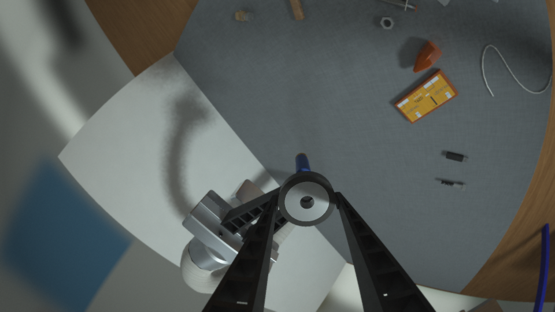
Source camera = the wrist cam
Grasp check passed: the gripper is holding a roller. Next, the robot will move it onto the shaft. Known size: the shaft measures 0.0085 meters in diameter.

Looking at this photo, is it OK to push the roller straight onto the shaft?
Yes. It's lined up and straight, so push it straight on.
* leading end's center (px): (306, 196)
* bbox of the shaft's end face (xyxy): [300, 189, 311, 199]
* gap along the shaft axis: 1.7 mm
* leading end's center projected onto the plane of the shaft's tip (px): (306, 195)
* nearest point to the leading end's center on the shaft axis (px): (306, 195)
